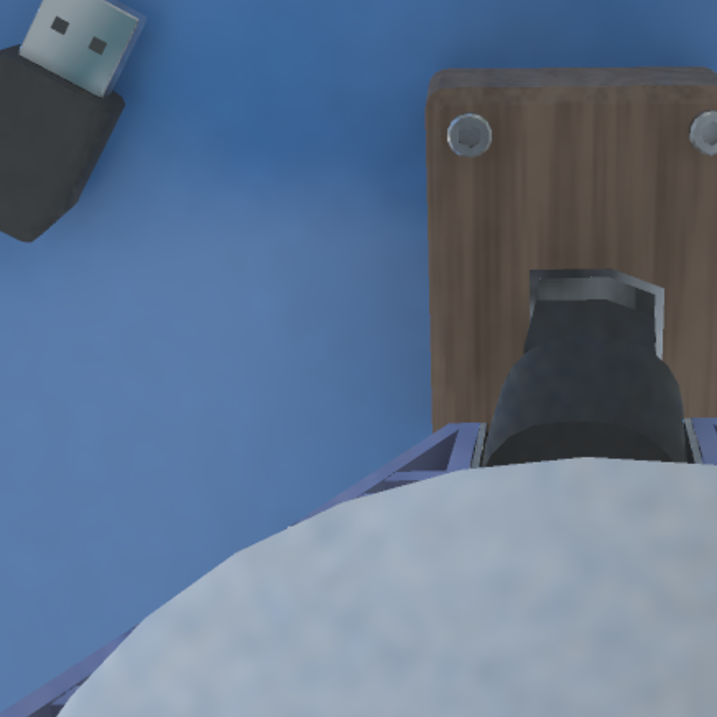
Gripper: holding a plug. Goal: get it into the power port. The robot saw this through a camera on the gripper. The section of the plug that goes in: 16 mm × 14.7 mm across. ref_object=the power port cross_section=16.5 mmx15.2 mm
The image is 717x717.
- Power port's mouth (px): (596, 337)
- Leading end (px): (596, 358)
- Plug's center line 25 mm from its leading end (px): (587, 449)
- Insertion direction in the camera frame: [-0.04, -0.27, 0.96]
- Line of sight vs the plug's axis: 23°
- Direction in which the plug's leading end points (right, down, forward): [0.11, -0.29, 0.95]
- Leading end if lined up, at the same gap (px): (602, 354)
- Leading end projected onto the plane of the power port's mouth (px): (591, 341)
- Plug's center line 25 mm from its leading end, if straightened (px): (624, 445)
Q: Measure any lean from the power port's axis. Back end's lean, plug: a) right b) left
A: b
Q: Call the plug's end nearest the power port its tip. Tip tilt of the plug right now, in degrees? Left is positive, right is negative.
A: -9°
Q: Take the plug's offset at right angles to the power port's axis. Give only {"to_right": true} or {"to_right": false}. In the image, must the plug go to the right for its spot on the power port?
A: {"to_right": true}
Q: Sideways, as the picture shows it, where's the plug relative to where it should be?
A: Too far left
